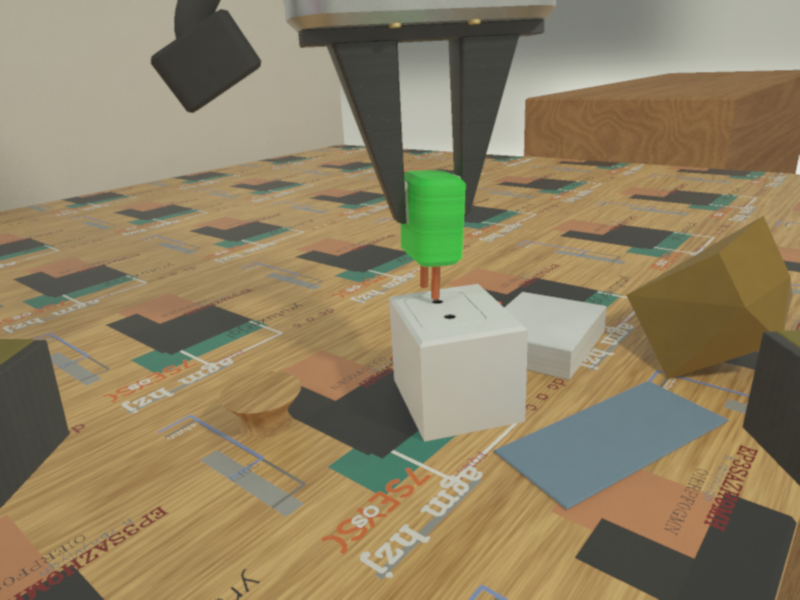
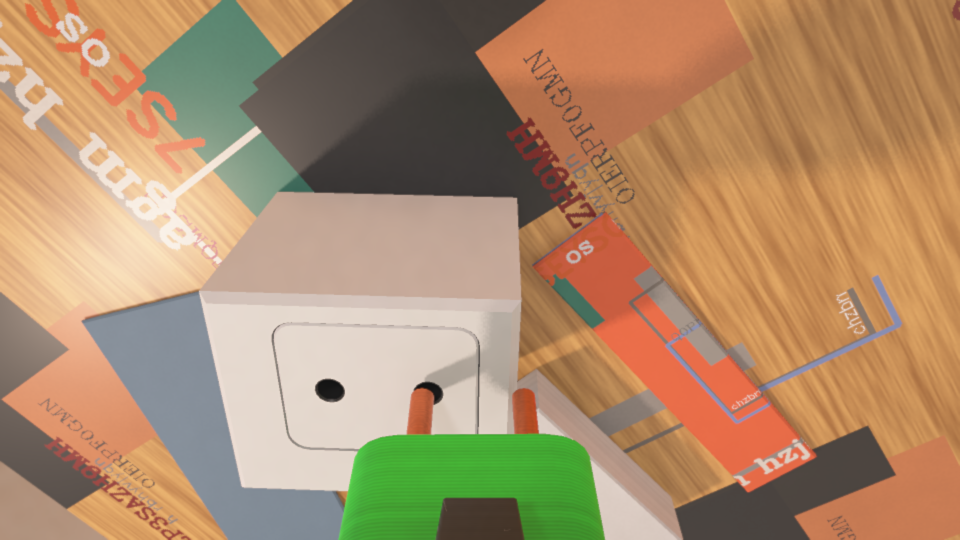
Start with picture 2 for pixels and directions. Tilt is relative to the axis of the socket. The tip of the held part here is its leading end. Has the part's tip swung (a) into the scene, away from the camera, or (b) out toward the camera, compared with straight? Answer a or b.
b
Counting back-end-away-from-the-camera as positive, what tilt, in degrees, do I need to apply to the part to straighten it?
-3.7 degrees
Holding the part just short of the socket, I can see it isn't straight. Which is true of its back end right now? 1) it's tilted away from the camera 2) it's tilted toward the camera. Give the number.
1
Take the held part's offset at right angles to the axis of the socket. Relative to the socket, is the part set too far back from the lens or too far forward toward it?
Too far forward toward the lens, 4.2 mm.
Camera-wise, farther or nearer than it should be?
Nearer
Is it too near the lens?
Yes
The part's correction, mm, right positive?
-17.7 mm
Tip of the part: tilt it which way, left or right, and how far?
2.8° to the right
